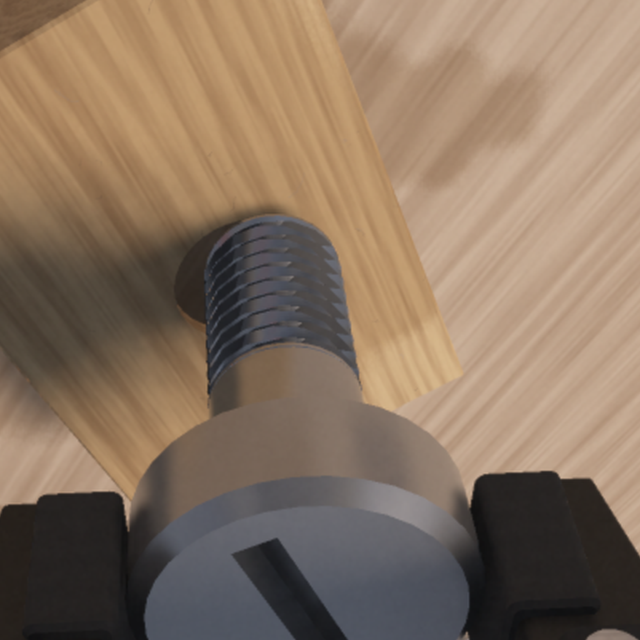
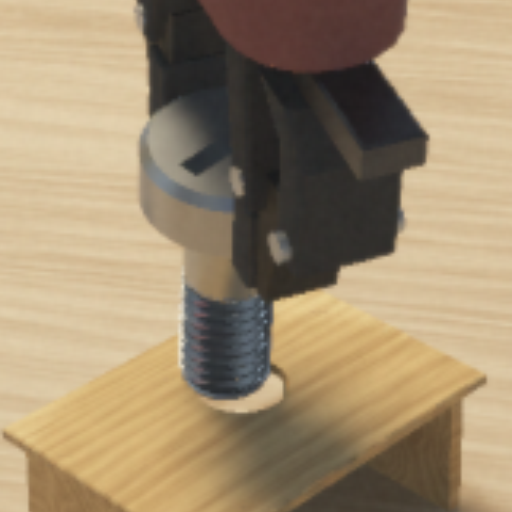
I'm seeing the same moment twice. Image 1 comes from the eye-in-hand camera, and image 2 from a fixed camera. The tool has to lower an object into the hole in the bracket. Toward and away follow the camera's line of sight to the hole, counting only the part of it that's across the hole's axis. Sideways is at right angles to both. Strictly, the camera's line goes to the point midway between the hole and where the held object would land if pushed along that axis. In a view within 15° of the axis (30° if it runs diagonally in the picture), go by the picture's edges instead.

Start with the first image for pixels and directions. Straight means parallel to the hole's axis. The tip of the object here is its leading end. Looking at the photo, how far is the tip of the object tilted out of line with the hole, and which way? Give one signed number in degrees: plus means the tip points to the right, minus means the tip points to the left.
11°

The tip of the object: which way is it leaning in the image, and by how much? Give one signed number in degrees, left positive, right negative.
-11°

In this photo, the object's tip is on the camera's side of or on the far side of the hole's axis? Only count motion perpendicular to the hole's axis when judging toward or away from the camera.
camera's side

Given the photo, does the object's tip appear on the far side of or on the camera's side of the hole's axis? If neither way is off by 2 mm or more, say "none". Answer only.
none

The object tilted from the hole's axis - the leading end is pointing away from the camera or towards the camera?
away

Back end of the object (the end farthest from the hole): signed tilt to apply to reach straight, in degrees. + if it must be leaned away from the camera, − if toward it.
6°

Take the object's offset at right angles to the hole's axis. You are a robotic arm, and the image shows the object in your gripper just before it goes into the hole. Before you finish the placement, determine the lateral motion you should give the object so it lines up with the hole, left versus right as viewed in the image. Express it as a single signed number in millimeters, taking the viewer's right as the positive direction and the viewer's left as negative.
-3.5 mm

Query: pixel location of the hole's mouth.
[242, 281]

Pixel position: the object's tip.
[272, 271]

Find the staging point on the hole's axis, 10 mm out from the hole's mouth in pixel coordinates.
[265, 334]

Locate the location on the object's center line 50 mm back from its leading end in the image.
[306, 611]

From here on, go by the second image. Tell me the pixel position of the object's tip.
[224, 369]

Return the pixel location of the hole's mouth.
[241, 384]

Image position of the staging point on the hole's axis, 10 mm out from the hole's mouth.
[241, 334]

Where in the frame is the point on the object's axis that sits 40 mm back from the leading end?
[231, 192]

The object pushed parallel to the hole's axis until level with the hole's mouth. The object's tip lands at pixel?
[224, 377]

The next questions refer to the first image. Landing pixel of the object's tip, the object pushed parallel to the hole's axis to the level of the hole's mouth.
[268, 262]

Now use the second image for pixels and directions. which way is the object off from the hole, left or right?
left
